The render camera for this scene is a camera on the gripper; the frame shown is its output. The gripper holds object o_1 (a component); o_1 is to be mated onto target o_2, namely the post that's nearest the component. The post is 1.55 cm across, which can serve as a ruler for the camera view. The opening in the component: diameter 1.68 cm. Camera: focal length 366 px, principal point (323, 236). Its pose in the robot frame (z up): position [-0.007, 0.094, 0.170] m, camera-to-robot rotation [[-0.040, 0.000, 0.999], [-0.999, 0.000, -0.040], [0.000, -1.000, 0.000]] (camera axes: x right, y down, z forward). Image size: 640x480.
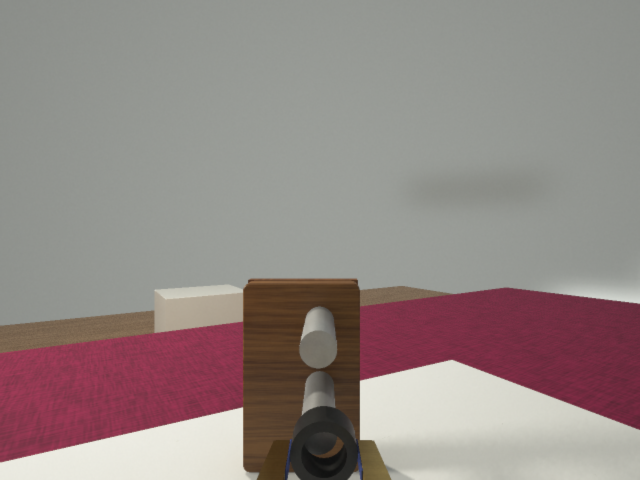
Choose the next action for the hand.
Move the component 2 mm left and 1 mm away from the camera. Then guide it straight on.
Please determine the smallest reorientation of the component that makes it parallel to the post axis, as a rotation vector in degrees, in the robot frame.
[0, 0, 0]
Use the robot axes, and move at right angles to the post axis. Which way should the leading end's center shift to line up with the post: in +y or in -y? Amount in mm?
2 mm +y
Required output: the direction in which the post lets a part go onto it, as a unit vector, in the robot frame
[1.00, -0.04, 0.00]
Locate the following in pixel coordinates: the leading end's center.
(323, 436)
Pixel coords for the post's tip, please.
(318, 435)
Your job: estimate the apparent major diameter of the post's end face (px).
38
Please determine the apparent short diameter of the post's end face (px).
38
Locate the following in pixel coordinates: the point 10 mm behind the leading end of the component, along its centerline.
(323, 451)
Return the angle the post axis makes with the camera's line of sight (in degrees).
28.5
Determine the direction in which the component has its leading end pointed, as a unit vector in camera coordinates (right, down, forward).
[0.00, 0.00, 1.00]
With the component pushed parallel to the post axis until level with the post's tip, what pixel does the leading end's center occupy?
(323, 433)
